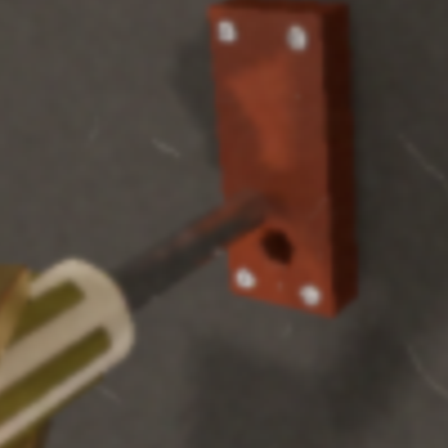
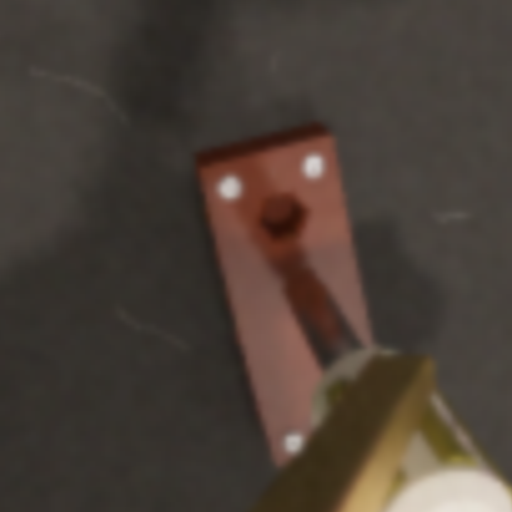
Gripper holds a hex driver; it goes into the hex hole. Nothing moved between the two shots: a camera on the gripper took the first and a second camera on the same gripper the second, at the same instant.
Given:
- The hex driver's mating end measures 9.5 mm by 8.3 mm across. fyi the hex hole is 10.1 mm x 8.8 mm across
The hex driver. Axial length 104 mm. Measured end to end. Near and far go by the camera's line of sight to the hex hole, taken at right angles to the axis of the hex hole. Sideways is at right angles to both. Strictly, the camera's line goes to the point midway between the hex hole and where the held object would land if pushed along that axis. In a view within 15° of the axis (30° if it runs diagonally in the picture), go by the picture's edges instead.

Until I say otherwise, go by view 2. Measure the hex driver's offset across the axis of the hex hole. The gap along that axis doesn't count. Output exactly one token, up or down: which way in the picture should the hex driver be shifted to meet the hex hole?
up

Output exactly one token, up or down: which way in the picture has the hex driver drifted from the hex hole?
down

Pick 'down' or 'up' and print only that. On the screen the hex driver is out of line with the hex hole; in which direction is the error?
down
